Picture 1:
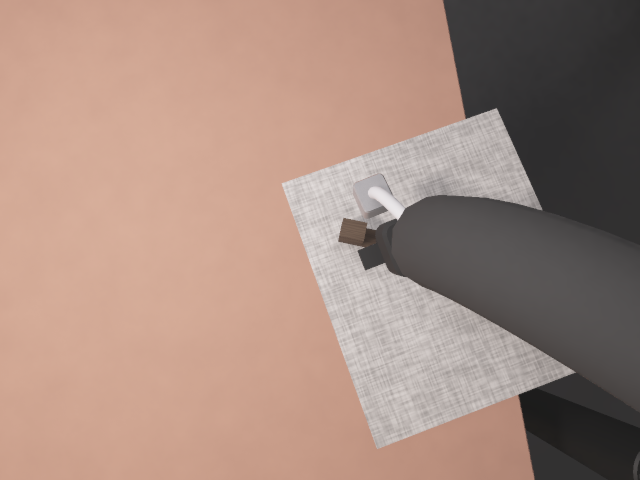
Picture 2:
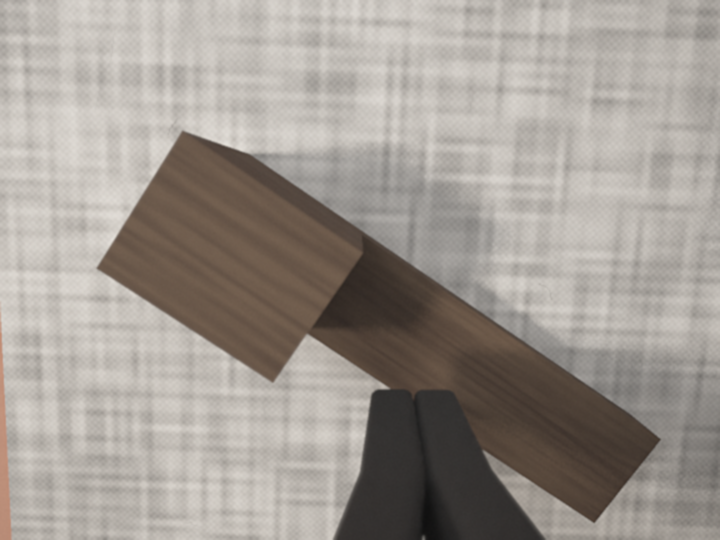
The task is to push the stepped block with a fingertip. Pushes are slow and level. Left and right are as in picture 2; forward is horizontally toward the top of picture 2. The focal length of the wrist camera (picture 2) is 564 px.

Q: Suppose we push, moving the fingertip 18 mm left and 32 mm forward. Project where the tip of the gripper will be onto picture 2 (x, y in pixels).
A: (312, 251)

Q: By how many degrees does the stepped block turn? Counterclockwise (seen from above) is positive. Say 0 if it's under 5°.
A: 0
